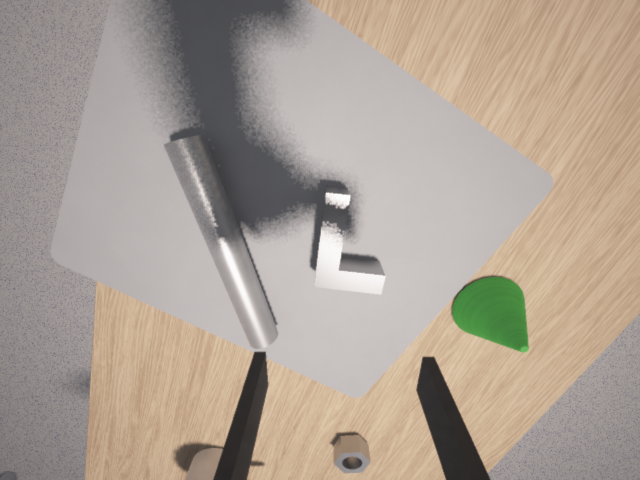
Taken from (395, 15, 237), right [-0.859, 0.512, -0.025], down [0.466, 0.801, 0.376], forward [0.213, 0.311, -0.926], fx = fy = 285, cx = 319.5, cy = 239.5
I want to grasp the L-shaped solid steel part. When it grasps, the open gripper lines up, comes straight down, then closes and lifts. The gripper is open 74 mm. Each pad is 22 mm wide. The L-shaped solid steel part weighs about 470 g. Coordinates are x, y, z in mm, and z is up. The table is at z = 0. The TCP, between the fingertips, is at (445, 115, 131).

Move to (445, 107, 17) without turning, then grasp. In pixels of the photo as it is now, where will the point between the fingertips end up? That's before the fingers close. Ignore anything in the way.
(331, 256)

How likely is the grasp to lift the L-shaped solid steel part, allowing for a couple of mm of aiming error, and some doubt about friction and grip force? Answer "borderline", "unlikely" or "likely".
borderline
